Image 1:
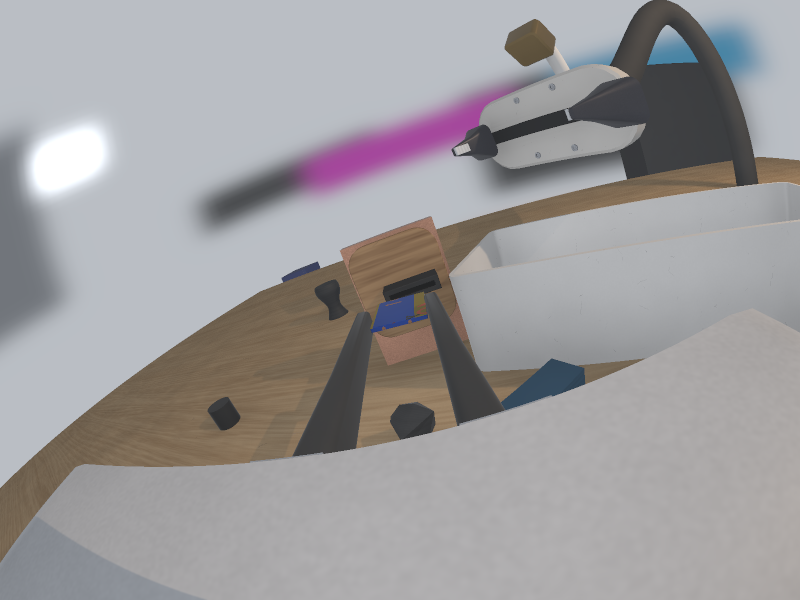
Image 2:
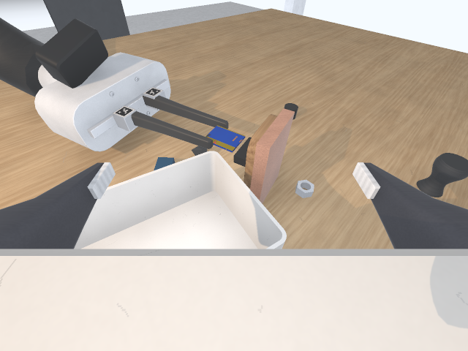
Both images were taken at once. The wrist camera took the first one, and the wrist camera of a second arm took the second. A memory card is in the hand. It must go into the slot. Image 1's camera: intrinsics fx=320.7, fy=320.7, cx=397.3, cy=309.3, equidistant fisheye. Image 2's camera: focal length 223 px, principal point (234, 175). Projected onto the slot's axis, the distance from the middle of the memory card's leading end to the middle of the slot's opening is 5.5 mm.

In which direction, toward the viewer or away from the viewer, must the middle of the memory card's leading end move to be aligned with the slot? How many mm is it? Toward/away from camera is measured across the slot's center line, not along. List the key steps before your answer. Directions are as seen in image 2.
Image 2: leading end at (239, 144), slot at (241, 149)
Image 1: leading end at (401, 299), slot at (412, 290)
Let g be the gap along the axis, d the offset away from image 2's camera, and s the offset downward in image 2
s ≈ -3.5 mm
In image 2 it looks 3.5 mm out along the axis: 0.95 g - 0.31 d = 3.5
In image 1 it looks 3.7 mm out along the axis: 0.27 g + 0.77 d + 0.57 s = 3.7
Solving: g = 5.5 mm, d = 5.5 mm
So: toward, 5.5 mm
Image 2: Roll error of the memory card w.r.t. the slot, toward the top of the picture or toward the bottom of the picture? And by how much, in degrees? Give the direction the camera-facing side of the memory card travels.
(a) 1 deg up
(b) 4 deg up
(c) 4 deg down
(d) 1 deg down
c
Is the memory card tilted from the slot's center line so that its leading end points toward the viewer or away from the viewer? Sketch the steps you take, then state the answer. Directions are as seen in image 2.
Leading end at (239, 144)
30 mm back along its center line: (211, 133)
If it were straight, that would be at (211, 133)
The difference has a component of 0.4 px away from the viewer
At about 0.48 px/mm, that's 0.4 / 0.48 = 0.8 mm
Its rear end leans asin(0.8 / 30) = 2° that way, so its leading end points toward the viewer
So: toward
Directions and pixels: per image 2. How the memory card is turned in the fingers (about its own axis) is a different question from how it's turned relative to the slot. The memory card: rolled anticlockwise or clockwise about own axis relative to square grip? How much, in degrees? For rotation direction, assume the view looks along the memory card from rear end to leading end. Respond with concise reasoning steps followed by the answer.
Across its leading end, its midline runs from (232, 151) to (245, 136)
Square in the fingers, that would run from (232, 151) to (245, 136)
So it's rolled about 0°
So: 0 deg
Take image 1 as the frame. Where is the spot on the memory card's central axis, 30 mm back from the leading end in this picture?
(399, 322)
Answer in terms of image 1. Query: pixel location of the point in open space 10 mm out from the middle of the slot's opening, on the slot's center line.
(413, 296)
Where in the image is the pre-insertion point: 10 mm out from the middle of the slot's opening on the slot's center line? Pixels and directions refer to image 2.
(231, 145)
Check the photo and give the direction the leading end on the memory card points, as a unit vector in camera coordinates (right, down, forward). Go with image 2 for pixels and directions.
[0.86, 0.39, -0.33]
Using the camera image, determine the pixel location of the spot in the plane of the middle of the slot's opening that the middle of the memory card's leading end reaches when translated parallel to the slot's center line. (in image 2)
(244, 146)
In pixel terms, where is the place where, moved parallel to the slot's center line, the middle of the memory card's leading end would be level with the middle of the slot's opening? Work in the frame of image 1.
(401, 296)
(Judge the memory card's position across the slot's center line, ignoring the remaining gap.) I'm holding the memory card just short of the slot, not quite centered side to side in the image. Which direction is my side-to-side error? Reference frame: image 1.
Leftward.
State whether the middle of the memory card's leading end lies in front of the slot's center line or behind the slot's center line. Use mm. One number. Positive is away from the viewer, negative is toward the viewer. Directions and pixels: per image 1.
2.7
